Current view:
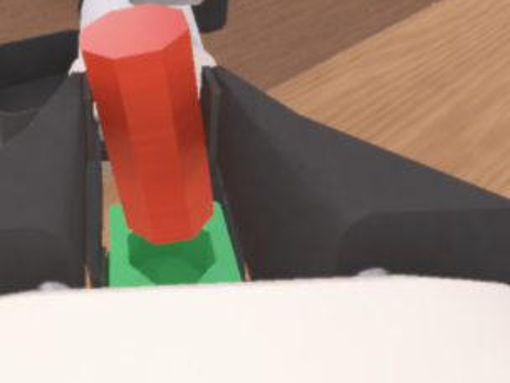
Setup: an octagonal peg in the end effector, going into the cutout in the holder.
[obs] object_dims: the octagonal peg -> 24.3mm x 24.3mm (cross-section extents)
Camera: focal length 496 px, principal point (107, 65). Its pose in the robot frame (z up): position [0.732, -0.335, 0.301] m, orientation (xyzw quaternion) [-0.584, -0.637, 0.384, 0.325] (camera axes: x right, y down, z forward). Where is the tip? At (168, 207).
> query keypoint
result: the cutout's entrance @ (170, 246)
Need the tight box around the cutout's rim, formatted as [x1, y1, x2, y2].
[127, 214, 215, 283]
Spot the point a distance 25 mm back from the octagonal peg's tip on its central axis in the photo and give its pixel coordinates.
(154, 139)
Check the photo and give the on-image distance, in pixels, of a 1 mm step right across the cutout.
3.1
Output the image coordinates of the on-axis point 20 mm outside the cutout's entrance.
(172, 202)
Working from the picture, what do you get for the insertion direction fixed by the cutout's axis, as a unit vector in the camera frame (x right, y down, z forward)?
[0.03, 0.87, 0.49]
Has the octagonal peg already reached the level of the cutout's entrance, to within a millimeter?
no
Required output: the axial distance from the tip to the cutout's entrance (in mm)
28.5
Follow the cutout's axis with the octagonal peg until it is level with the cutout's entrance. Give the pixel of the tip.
(165, 273)
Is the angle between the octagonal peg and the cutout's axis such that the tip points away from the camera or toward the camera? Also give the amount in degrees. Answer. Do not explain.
2° away
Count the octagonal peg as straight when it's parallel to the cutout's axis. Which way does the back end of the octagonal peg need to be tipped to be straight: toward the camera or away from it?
The back end needs to be tipped away from the camera.
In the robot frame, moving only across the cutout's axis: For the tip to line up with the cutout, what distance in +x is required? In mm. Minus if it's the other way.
-10.7
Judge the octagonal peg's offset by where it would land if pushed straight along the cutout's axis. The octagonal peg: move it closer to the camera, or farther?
Farther
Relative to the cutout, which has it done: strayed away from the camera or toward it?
toward
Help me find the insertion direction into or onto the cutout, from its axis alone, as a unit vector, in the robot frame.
[0.01, 0.00, -1.00]
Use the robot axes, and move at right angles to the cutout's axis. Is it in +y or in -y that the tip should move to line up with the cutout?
+y
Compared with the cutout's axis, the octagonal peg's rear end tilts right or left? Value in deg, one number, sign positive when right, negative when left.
-9
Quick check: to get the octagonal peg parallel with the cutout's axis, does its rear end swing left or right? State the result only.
right
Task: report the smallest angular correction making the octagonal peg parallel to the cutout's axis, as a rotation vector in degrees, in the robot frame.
[-9, -2, 0]
